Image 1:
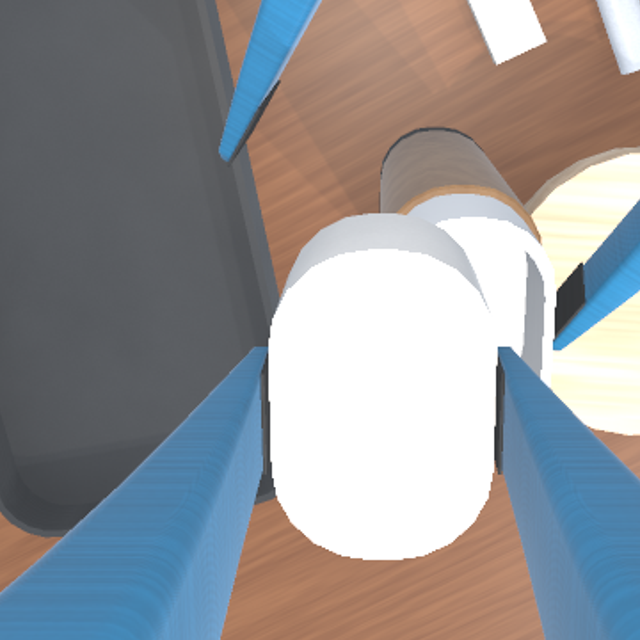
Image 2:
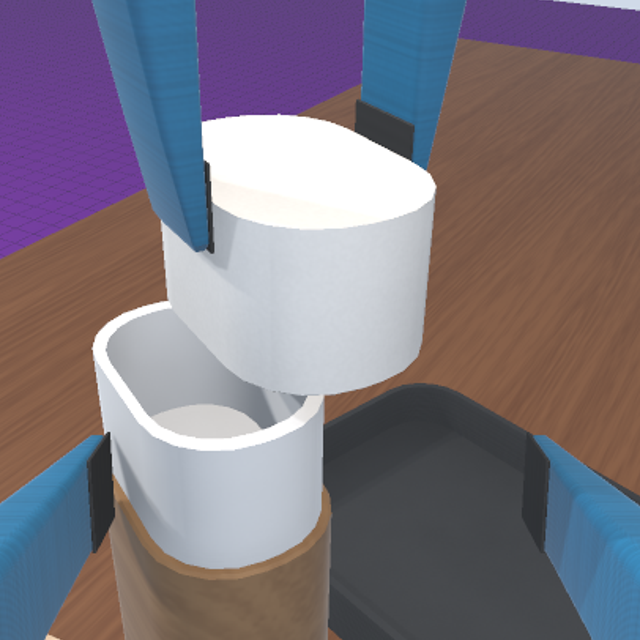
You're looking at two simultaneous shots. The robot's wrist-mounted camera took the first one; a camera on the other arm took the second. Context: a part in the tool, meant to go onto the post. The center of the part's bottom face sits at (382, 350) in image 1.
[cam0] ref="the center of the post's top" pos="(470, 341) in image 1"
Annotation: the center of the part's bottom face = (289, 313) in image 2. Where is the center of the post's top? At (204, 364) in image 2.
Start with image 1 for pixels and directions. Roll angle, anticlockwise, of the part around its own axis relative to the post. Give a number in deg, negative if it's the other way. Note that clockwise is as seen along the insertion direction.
1

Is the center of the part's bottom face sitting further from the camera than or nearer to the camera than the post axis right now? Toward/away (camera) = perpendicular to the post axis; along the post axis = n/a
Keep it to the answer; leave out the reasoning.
nearer

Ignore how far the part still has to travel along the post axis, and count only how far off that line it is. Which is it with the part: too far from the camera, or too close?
Too close to the camera, 2.5 mm.
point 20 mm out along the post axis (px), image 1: (481, 379)
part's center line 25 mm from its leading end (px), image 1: (382, 402)
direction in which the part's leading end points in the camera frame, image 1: [0.00, -0.23, 0.97]
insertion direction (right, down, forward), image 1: [0.00, -0.23, 0.97]
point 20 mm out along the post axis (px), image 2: (197, 261)
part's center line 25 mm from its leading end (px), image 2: (289, 182)
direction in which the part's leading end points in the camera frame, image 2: [-0.02, 0.85, 0.52]
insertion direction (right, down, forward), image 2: [-0.02, 0.85, 0.52]
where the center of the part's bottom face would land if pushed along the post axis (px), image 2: (289, 339)
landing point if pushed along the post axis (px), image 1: (382, 340)
